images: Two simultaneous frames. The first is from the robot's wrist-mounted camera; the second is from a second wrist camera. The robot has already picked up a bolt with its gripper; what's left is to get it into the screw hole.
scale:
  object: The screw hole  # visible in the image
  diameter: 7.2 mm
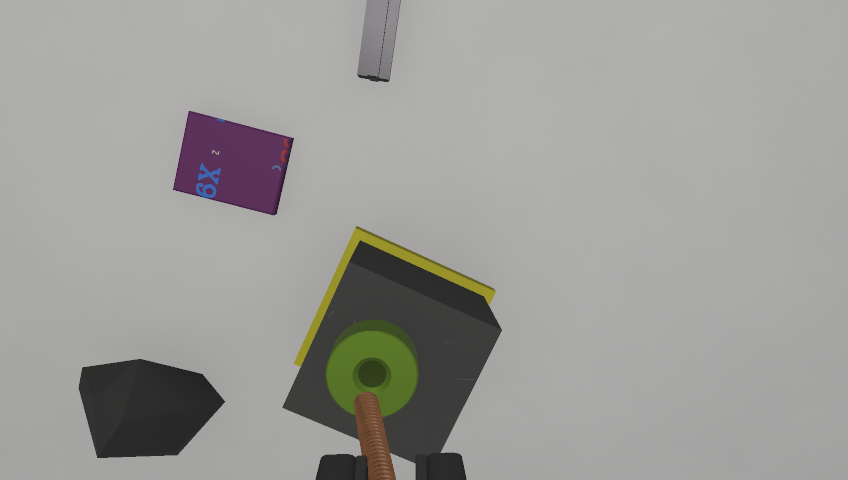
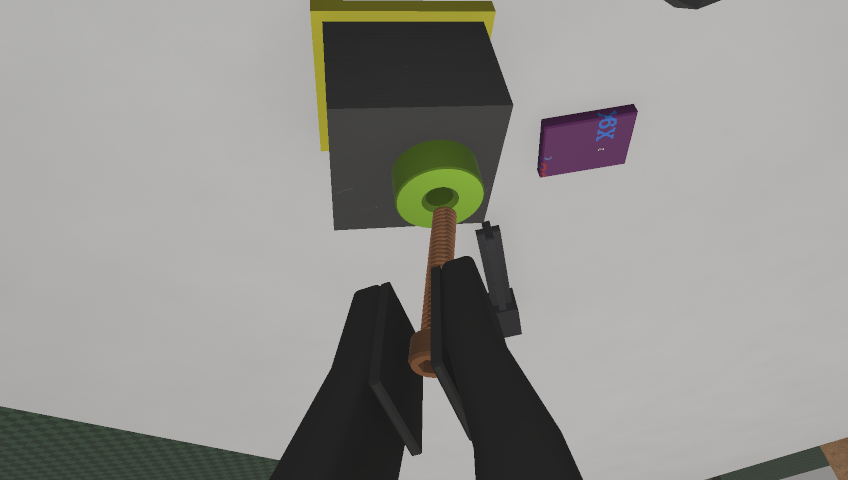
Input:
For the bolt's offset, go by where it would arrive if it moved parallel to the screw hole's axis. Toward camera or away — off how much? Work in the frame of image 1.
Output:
3 mm away from the camera.
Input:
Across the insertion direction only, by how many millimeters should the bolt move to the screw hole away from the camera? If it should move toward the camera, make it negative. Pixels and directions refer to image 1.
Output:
-3 mm
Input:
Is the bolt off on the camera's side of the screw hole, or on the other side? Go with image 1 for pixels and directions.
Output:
the other side
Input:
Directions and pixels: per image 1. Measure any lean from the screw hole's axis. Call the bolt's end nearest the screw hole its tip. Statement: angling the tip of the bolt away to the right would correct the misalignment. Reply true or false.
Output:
true
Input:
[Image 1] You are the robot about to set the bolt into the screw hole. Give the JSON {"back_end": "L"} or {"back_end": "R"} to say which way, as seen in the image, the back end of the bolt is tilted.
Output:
{"back_end": "R"}
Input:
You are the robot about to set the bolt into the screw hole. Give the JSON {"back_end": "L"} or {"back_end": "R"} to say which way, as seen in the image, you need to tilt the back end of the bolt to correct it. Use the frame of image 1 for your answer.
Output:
{"back_end": "L"}
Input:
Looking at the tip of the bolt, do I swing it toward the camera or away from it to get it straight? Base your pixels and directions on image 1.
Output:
Away
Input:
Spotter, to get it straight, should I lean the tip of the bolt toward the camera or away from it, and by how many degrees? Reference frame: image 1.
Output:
Away from the camera, 8°
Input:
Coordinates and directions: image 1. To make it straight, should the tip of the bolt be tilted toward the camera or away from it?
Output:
The tip should be tilted 8° away from the camera.
